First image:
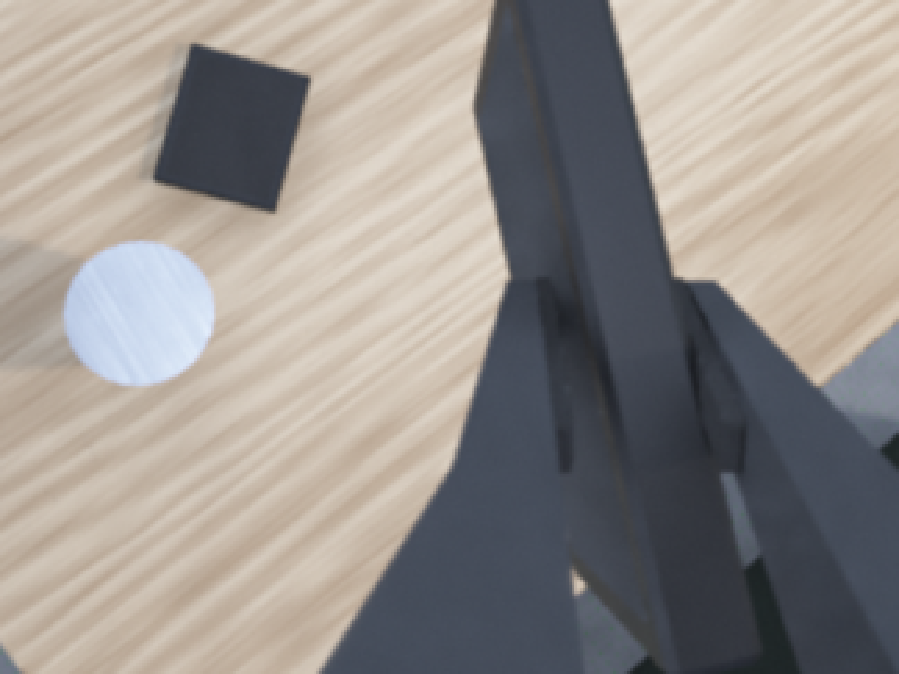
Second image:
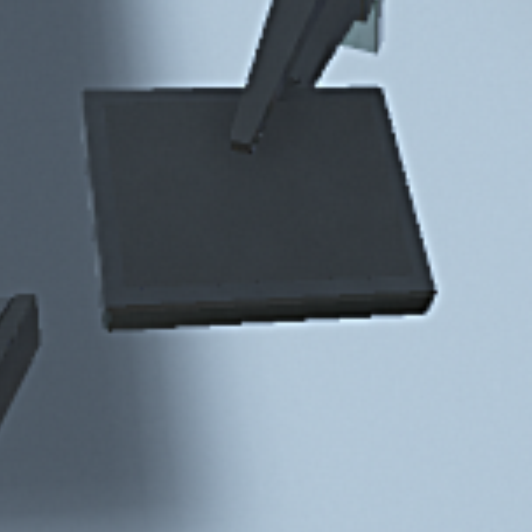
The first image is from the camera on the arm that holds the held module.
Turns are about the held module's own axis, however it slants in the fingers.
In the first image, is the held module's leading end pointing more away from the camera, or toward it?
Away
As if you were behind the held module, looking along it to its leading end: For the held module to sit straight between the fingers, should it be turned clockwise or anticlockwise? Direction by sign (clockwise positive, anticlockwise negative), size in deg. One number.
12
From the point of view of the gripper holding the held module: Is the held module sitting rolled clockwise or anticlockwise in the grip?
Anticlockwise
